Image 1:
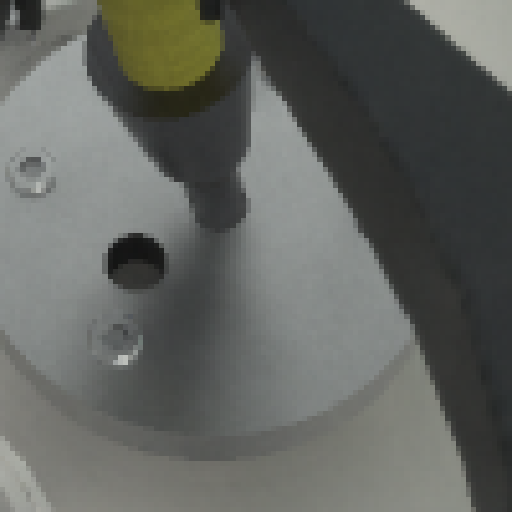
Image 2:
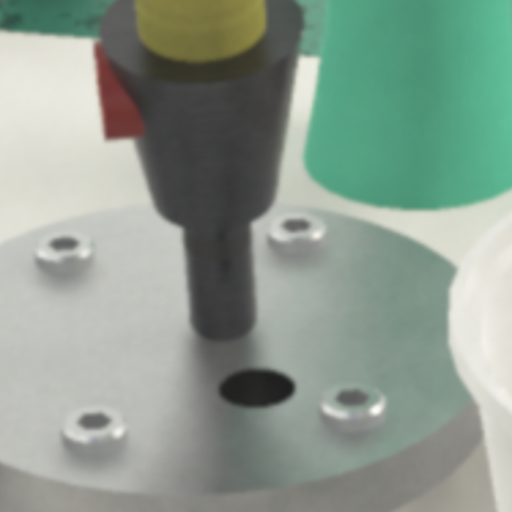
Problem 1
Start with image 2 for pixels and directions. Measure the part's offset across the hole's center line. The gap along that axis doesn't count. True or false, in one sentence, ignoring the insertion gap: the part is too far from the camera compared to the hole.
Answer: True, it is too far from the camera.
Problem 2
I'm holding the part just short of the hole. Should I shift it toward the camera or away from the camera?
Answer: I should shift it toward the camera.
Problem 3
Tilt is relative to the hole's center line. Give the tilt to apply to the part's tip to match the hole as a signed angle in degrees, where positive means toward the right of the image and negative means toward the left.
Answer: -2°
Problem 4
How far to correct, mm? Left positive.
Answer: -3 mm
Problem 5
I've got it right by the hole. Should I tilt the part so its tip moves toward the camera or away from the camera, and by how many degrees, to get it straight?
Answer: Tip toward the camera, 10°
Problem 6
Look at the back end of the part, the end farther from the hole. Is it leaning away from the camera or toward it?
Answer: Toward it
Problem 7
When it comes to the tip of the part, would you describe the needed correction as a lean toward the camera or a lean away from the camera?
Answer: Toward
